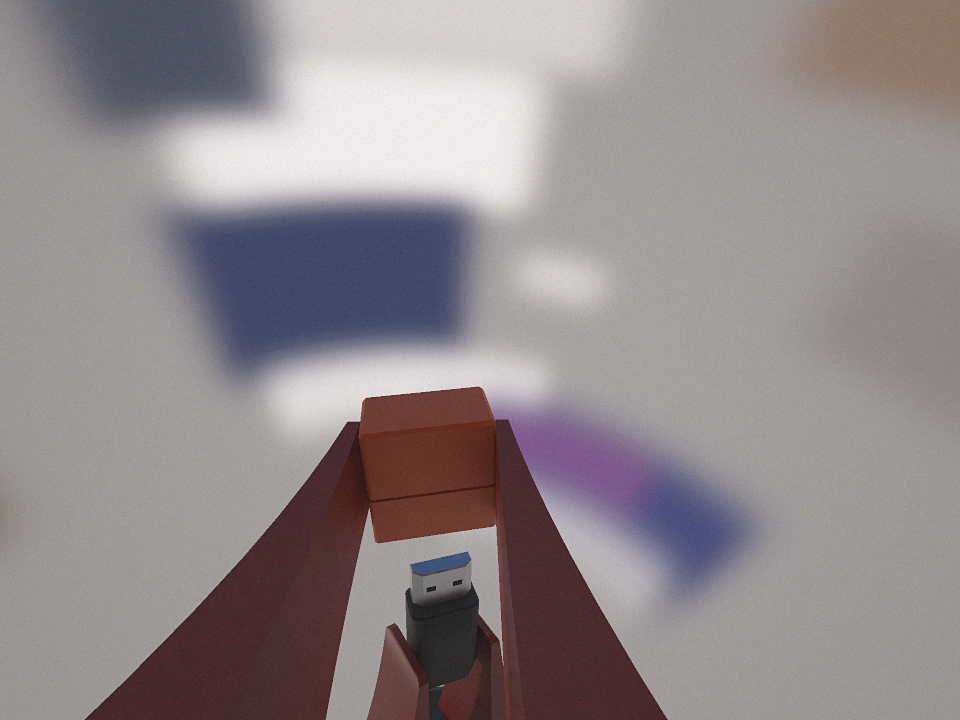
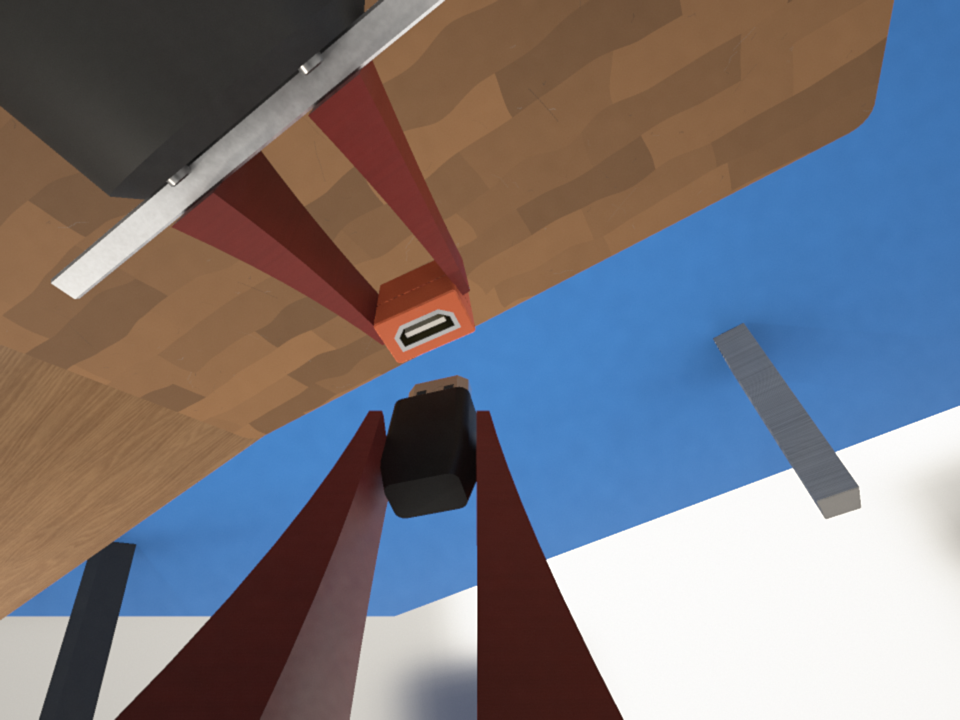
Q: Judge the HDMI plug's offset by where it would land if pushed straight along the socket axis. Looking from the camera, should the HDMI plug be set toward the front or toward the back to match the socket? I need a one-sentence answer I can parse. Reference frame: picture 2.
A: It should be set toward the front.
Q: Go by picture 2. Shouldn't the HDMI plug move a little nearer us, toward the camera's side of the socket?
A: Yes
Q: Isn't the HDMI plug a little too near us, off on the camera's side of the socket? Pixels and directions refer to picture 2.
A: No
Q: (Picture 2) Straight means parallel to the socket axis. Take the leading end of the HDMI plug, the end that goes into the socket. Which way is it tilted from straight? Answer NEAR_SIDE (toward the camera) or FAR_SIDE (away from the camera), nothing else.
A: FAR_SIDE
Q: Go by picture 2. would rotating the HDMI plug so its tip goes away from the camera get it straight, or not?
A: no
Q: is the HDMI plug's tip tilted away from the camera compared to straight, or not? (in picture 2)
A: yes
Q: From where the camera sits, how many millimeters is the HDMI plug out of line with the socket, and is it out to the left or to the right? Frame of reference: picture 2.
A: 3 mm, to the right
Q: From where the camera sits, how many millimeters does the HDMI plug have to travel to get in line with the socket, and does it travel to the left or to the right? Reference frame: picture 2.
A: 3 mm, to the left
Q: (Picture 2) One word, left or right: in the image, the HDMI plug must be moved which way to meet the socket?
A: left
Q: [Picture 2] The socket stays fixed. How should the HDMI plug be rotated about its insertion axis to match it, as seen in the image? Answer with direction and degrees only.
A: counterclockwise 9 degrees
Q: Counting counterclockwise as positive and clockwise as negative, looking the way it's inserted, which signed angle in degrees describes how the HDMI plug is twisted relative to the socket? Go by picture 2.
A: -9°
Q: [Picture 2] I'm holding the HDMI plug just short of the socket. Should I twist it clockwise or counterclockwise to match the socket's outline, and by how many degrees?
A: Counterclockwise, 9 degrees.
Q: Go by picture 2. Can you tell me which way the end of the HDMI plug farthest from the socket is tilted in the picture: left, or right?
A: Left
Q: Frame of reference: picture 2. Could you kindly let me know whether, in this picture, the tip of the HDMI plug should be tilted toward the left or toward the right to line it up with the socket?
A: The tip should be tilted toward the left.
